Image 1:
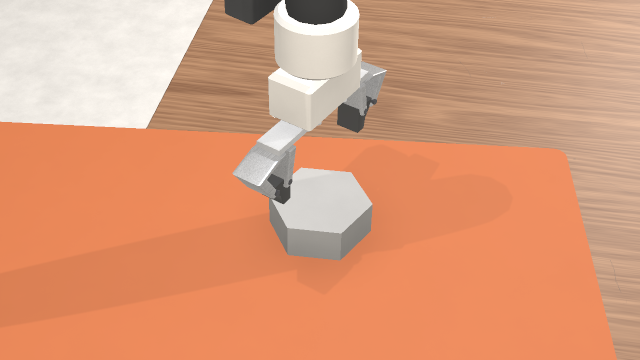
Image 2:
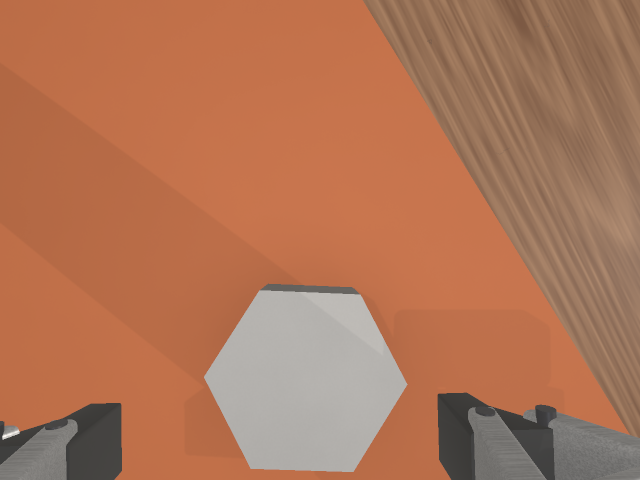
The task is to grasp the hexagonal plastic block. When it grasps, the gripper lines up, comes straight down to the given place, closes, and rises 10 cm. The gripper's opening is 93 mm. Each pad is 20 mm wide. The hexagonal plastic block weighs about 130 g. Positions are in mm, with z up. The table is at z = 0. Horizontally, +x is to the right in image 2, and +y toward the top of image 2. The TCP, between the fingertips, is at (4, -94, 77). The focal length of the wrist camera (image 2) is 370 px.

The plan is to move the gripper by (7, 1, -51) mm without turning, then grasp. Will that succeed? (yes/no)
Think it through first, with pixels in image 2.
Open fingertips: (198, 376) and (413, 370)
Their height above the table: 26 mm
Way in: clear.
The fingers overlap it by 5 mm from their tips.
Width at the pads: 85 mm
Once gripped, the pads press on it head-on.
Weight: about 130 g
Center of mass: (306, 369), 2 mm horizontally from the middle of where it's gripped
The pads can hold that.
Answer: yes

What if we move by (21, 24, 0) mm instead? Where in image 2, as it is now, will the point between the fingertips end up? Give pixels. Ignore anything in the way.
(352, 348)

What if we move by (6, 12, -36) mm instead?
(303, 357)

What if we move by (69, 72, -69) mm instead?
(434, 212)

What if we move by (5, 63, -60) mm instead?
(303, 230)

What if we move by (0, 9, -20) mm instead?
(286, 379)

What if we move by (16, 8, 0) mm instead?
(334, 404)
